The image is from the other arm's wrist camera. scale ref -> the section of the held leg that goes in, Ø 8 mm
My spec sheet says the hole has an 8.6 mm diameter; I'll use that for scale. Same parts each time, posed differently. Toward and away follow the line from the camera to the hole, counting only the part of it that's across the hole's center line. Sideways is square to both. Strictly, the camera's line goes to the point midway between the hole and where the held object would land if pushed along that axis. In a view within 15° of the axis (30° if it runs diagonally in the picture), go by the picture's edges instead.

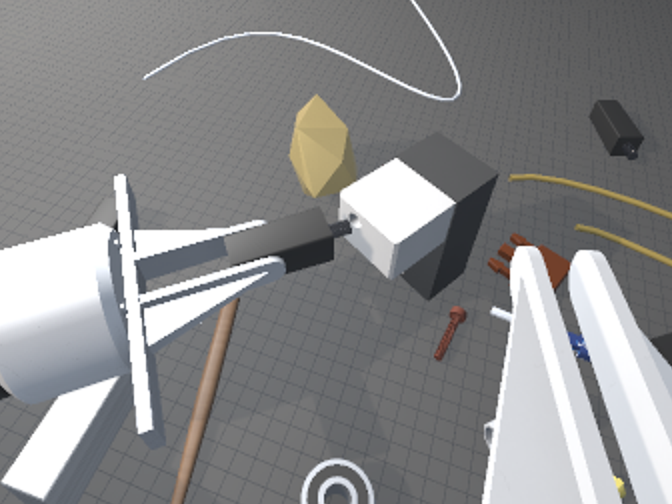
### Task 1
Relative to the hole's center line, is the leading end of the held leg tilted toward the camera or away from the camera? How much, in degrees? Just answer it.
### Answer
Toward, 15°

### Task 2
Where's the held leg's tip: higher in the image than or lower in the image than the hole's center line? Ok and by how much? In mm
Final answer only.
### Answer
Lower, 0.9 mm
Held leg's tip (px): (349, 226)
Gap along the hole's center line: 3.5 mm

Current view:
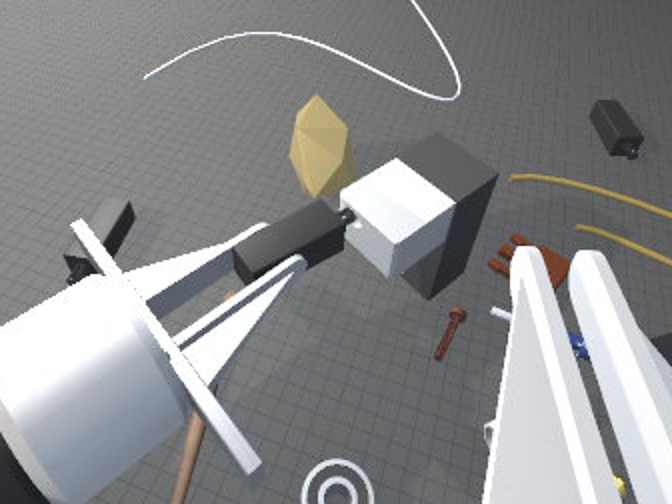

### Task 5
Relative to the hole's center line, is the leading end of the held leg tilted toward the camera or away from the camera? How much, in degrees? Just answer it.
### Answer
Toward, 1°

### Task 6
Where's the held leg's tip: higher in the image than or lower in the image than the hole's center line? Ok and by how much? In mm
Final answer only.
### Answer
Higher, 3.6 mm
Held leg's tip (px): (350, 214)
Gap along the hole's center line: 1.9 mm

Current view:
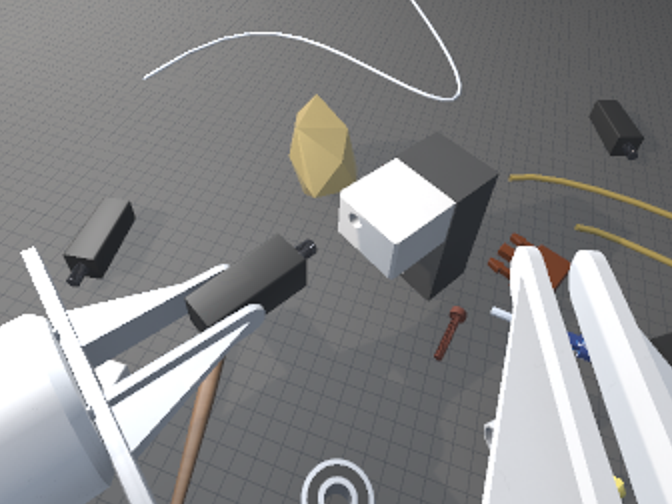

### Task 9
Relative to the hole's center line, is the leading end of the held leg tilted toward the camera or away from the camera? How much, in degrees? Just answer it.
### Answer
Away, 1°

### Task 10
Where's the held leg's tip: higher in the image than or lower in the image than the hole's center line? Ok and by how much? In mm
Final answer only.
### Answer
Higher, 0.8 mm
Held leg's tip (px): (312, 245)
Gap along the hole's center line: 28.8 mm

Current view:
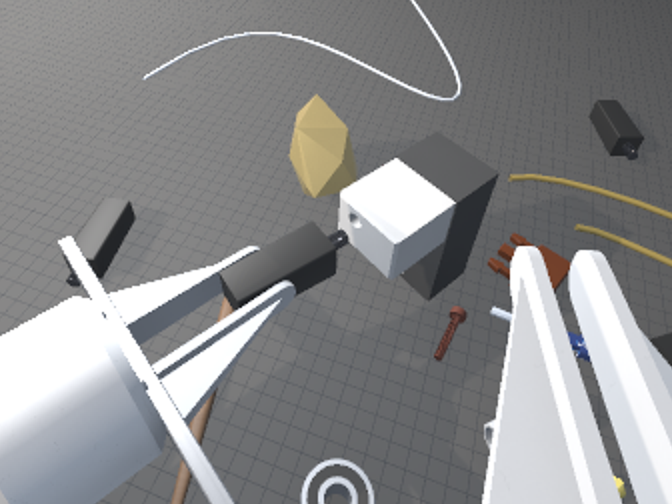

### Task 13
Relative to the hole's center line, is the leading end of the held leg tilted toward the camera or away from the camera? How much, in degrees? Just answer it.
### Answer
Toward, 4°

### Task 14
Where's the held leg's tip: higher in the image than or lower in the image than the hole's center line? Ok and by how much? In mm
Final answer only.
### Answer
Lower, 3.7 mm
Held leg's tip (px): (344, 236)
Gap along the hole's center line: 12.0 mm

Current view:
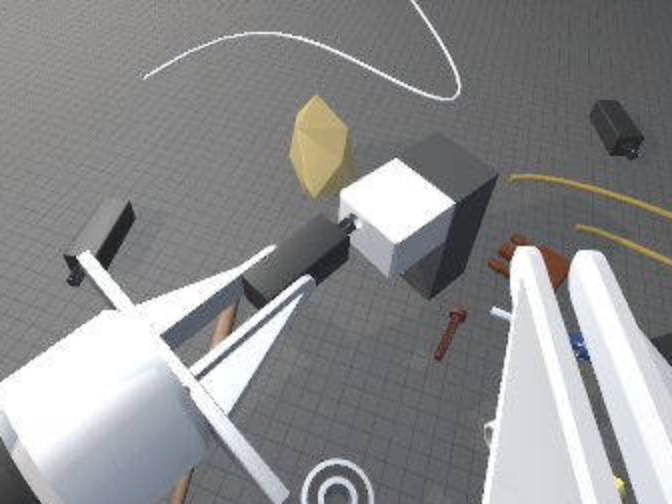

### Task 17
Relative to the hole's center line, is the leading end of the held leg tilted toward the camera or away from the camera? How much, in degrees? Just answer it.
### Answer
Away, 1°

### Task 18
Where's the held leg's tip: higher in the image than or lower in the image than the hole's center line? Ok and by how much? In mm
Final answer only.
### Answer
0.0 mm
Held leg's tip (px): (350, 223)
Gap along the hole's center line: 2.7 mm

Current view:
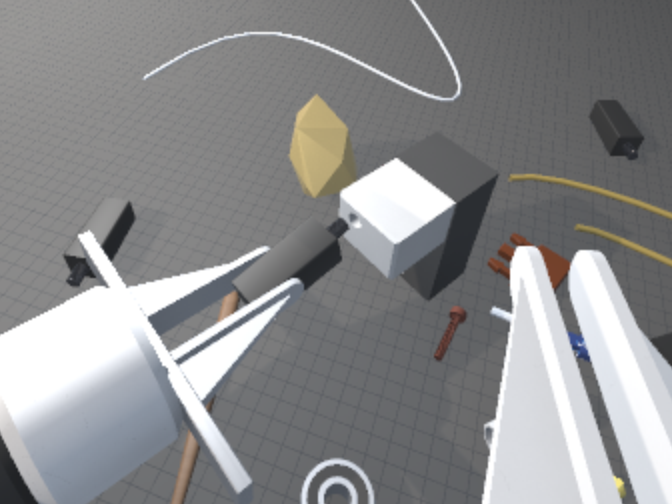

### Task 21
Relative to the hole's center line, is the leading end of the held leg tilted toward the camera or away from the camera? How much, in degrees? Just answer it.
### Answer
Toward, 9°

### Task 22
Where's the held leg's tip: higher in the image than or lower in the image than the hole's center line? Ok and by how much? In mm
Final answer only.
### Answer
Higher, 1.5 mm
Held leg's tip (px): (344, 223)
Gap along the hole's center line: 4.8 mm

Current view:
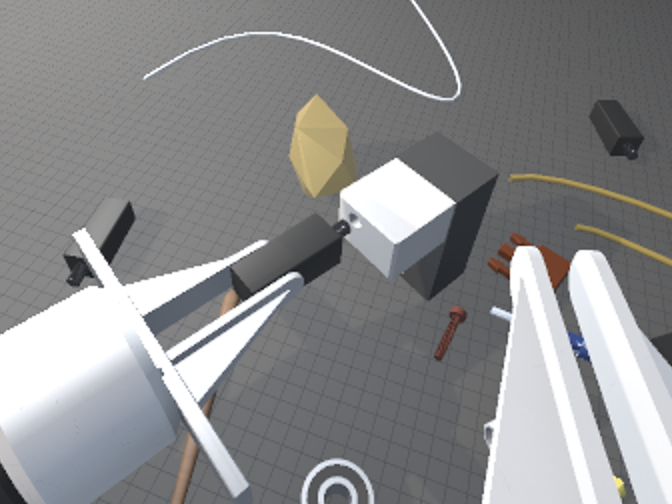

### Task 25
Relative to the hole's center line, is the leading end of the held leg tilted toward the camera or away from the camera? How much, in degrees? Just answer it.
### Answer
0°

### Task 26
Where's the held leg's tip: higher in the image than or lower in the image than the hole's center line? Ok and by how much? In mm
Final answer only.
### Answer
0.0 mm
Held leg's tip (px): (346, 226)
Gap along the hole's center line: 5.5 mm

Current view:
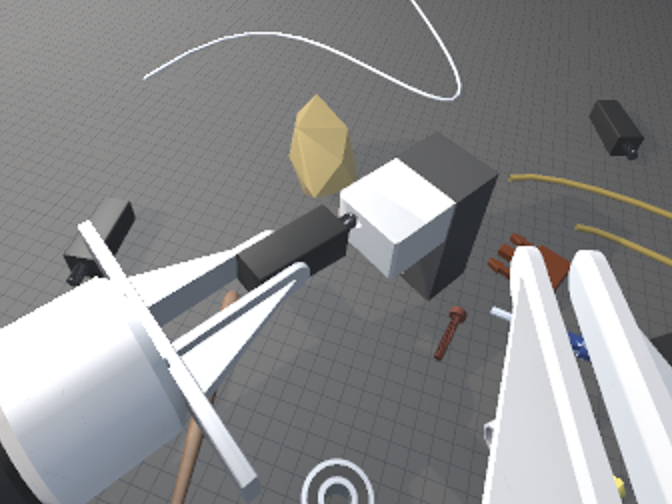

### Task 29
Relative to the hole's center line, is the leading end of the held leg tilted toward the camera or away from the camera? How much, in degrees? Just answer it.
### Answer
Away, 3°

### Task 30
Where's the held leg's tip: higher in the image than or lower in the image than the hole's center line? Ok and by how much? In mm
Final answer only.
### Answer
Higher, 1.2 mm
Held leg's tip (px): (351, 219)
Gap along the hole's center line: 2.5 mm
